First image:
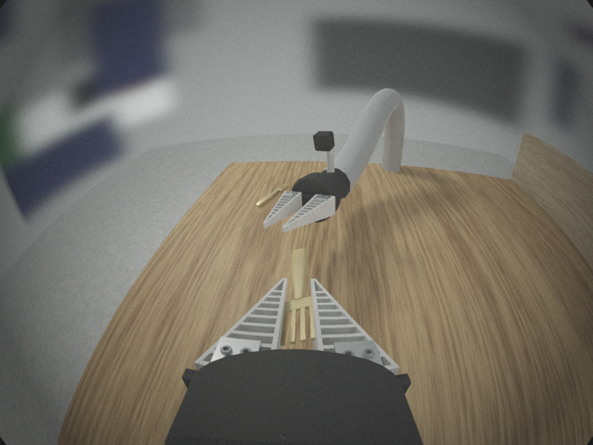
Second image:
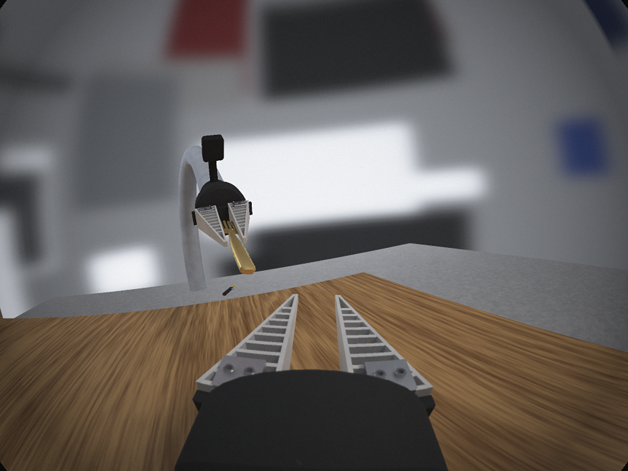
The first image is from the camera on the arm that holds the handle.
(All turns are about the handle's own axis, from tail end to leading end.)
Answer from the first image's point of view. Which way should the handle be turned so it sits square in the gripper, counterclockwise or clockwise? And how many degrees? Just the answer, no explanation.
17 degrees clockwise
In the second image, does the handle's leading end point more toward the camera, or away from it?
Toward
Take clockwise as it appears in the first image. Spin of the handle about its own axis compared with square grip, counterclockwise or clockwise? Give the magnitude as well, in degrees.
17 degrees counterclockwise
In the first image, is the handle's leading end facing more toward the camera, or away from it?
Away
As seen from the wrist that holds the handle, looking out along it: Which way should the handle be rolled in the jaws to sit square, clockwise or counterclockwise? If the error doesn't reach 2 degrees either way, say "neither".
Clockwise
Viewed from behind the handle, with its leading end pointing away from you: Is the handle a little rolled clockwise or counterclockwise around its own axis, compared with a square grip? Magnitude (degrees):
17 degrees counterclockwise
